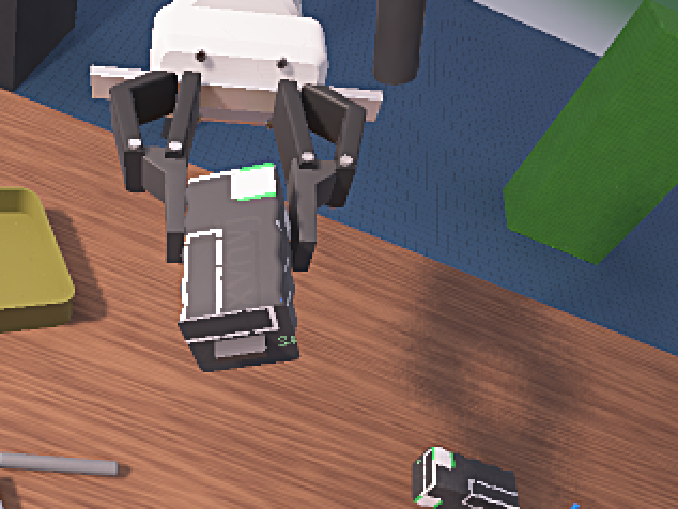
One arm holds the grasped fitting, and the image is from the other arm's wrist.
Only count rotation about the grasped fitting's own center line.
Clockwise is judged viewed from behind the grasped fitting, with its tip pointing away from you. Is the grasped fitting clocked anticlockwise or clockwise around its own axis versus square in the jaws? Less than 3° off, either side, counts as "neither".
clockwise

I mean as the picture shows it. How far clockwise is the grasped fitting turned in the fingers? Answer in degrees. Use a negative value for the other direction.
-19

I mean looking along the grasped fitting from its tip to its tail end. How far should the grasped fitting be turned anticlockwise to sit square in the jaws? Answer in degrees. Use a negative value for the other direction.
-19
